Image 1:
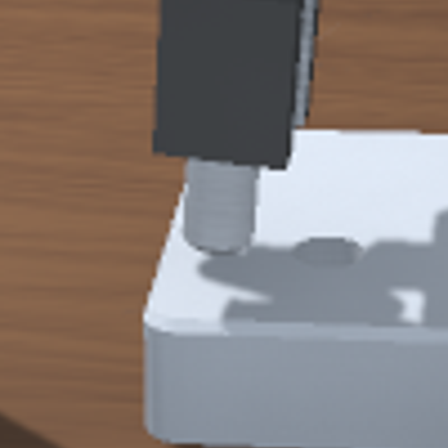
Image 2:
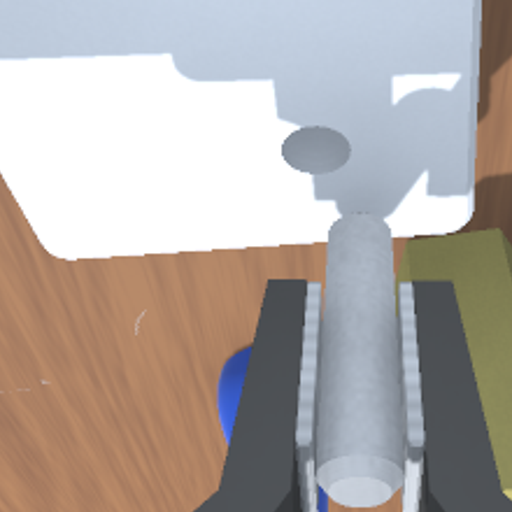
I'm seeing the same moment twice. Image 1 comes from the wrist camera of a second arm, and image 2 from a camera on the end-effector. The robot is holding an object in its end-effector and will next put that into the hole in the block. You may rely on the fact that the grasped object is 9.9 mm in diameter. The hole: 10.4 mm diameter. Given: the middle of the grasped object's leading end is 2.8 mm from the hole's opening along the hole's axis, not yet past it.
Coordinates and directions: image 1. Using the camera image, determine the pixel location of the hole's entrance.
[328, 251]
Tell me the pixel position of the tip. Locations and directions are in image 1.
[217, 245]
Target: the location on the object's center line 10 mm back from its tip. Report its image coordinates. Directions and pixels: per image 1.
[222, 177]
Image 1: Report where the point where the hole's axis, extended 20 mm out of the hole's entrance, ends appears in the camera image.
[329, 118]
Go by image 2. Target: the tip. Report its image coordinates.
[359, 227]
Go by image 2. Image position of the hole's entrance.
[316, 151]
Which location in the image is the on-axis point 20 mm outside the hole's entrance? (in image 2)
[312, 274]
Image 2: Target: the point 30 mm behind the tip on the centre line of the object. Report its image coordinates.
[360, 433]
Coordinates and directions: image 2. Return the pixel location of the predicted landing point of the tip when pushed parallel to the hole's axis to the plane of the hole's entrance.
[359, 212]
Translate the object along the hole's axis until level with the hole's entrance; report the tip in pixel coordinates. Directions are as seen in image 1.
[217, 263]
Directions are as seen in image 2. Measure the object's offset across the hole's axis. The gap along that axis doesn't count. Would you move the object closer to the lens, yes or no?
Yes
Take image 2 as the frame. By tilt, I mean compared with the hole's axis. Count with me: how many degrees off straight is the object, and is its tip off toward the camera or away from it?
4 degrees, away from the camera.
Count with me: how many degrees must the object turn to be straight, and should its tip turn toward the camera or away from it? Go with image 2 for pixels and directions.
4 degrees, toward the camera.
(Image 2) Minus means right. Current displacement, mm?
-7 mm
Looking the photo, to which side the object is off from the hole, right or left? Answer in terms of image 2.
Right
